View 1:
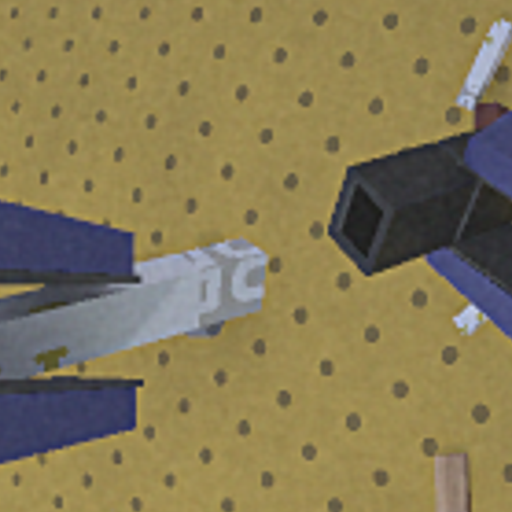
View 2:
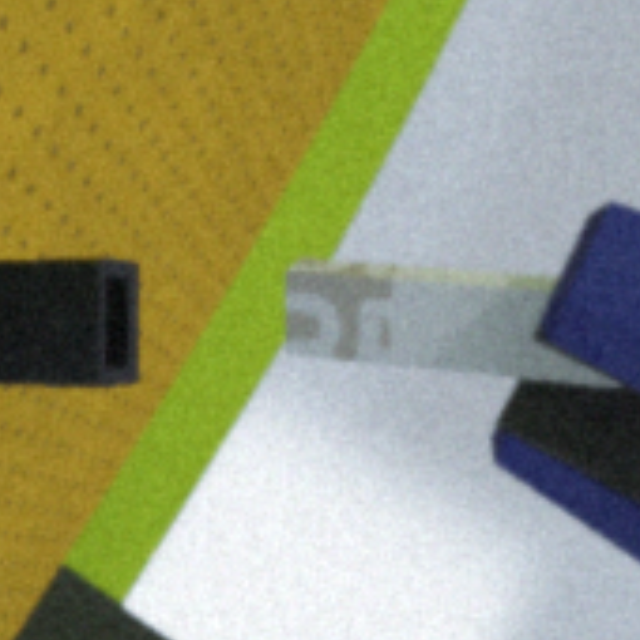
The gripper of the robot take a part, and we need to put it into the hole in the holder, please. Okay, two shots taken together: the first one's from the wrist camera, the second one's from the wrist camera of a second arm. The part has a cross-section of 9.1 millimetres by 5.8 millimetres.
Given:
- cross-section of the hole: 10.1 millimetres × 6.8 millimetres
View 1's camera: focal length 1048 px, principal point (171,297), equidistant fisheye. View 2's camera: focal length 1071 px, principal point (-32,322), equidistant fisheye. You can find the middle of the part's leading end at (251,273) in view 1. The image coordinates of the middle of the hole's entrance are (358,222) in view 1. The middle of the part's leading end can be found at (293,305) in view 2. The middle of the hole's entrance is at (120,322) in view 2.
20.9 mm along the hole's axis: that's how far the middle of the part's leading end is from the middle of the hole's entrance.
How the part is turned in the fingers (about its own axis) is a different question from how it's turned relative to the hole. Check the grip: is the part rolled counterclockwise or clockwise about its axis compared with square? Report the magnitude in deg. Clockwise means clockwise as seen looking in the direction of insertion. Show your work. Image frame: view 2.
Across its tip, its midline runs from (293,346) to (293,264)
Square in the fingers, that would run from (298,335) to (288,274)
So it's rolled about 29° clockwise
Answer: clockwise, 29°
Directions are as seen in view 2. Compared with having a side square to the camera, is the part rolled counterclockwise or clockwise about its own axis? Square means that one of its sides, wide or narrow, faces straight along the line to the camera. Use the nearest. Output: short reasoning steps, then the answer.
Across its tip, its midline runs from (293,346) to (293,264)
Square to the camera, that would run from (290,348) to (296,263)
So it's rolled about 17° counterclockwise
Answer: counterclockwise
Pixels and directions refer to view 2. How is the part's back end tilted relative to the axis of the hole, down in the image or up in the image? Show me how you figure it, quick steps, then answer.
Tip at (293,305)
20 mm back along its center line: (479,321)
If it were straight, that would be at (479,305)
The difference has a component of 16.7 px down in the image
At about 9.95 px/mm, that's 16.7 / 9.95 = 1.7 mm
Its back end leans asin(1.7 / 20) = 5° that way, so its tip points up in the image
Answer: down
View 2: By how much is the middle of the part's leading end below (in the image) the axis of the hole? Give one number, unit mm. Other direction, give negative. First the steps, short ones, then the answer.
Tip at (293,305), hole at (120,322)
Gap along the axis ≈ 20.9 mm
Pushed straight in, it lands at (115,307)
Its miss has a component of 15.7 px up in the image
Scale that way ≈ 8.75 px/mm
Offset = 15.7 / 8.75 = 1.8 mm
Answer: -1.8
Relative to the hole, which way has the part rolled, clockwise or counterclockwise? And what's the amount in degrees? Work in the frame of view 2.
counterclockwise, 17°
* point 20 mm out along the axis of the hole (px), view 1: (254,257)
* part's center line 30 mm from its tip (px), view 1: (67,323)
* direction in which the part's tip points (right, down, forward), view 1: [0.84, -0.23, 0.49]
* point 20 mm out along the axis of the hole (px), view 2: (288,322)
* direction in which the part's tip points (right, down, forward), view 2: [-0.85, -0.08, 0.52]
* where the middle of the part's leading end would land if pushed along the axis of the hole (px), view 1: (360,235)
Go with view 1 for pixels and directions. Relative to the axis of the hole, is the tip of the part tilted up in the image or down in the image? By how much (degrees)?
down, 4°
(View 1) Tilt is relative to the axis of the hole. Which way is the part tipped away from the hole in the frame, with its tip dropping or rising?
dropping
